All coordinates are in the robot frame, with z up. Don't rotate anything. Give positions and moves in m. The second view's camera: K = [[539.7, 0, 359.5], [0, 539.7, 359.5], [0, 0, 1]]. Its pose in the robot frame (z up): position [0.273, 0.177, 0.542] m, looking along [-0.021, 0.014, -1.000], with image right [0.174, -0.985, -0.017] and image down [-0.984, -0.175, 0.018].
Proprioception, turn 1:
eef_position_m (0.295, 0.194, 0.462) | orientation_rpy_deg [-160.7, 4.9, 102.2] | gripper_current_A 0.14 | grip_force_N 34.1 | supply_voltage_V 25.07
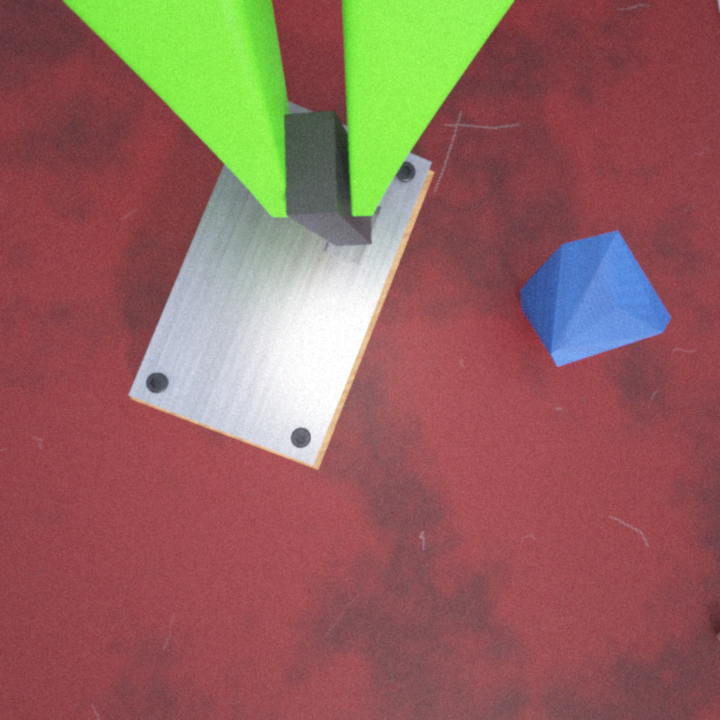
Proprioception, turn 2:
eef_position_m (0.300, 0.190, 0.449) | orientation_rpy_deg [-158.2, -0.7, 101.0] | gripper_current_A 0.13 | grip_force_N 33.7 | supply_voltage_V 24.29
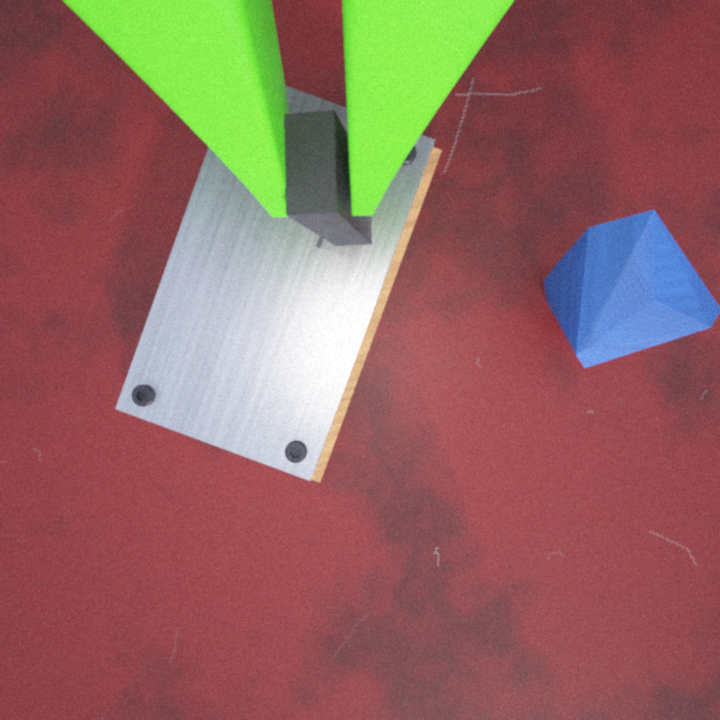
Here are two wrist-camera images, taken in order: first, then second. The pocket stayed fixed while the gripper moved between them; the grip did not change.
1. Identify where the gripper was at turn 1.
(0.295, 0.194, 0.462)
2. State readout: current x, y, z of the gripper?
(0.300, 0.190, 0.449)
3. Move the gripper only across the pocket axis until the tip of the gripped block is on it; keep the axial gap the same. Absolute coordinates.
(0.300, 0.192, 0.449)
